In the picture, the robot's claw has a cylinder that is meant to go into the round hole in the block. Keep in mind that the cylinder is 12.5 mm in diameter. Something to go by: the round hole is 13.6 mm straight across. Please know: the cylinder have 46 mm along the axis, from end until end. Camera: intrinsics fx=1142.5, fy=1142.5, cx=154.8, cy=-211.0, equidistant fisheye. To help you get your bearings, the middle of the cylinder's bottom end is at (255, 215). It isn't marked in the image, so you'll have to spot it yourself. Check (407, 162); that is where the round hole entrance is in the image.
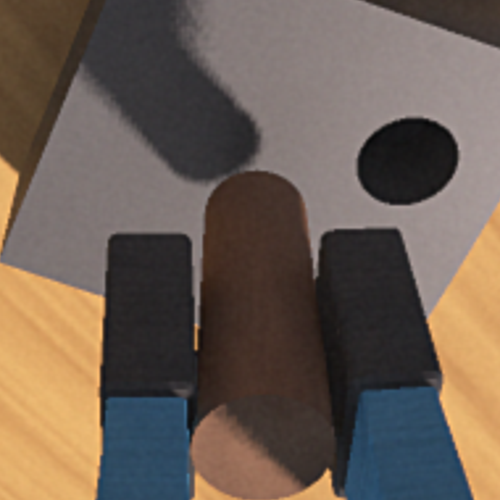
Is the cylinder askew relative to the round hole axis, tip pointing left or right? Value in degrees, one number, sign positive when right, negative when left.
1

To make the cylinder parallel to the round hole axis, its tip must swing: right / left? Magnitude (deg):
1° left

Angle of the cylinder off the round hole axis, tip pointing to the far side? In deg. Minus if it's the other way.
7
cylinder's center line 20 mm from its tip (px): (258, 298)
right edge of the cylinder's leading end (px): (305, 204)
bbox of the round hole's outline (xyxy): [356, 117, 458, 205]
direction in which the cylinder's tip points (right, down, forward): [0.06, -0.10, 0.99]

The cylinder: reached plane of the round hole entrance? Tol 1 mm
no
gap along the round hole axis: 6.9 mm
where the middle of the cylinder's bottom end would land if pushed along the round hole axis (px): (252, 185)
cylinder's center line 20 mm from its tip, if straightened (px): (265, 316)
